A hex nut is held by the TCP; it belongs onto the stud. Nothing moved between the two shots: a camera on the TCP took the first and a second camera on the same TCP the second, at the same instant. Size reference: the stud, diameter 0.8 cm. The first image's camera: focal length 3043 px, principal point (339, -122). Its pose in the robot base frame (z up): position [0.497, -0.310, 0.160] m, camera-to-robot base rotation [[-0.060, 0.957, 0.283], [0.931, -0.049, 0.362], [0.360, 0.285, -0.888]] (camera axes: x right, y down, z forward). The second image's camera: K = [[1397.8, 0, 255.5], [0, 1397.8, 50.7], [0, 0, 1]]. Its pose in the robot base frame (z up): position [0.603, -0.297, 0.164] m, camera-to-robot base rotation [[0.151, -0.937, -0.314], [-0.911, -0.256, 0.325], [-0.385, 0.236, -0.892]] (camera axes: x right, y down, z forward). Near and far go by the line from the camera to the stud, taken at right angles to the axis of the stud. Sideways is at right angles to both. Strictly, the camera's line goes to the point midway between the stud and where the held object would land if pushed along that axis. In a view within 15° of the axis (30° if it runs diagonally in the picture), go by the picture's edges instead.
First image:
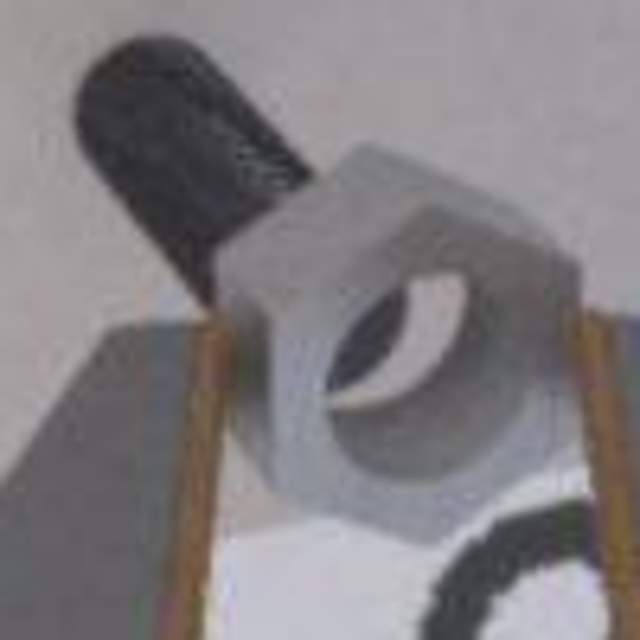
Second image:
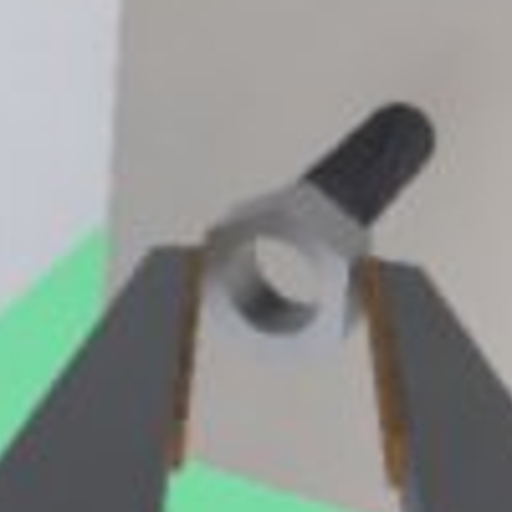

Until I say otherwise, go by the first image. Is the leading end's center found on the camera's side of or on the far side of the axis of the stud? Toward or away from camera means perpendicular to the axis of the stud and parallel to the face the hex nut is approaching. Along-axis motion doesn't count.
camera's side

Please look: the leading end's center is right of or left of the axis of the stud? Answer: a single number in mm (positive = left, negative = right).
-1.4
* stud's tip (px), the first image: (327, 316)
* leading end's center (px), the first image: (365, 307)
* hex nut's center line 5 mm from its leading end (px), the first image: (412, 360)
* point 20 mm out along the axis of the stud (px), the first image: (525, 546)
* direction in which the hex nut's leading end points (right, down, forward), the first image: [-0.36, -0.29, 0.89]
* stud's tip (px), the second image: (321, 216)
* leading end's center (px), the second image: (301, 257)
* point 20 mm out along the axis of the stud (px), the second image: (232, 305)
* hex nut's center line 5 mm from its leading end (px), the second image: (280, 279)
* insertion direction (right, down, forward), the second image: [0.38, -0.24, 0.89]
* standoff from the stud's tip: 4.2 mm
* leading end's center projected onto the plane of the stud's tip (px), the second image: (318, 240)
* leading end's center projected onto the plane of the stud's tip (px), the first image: (327, 265)
